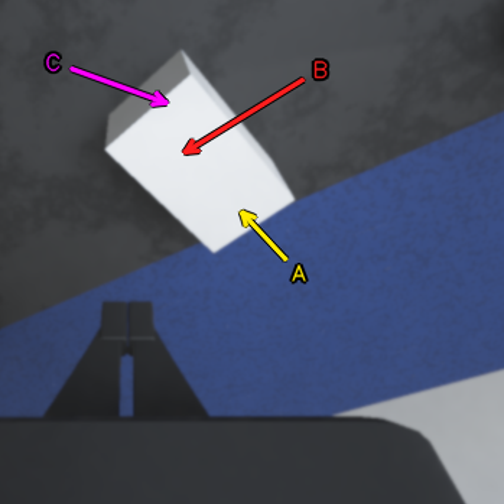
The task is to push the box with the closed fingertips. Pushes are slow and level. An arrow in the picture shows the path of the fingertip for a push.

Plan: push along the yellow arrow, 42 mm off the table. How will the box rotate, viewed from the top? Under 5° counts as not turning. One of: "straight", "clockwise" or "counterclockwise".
straight
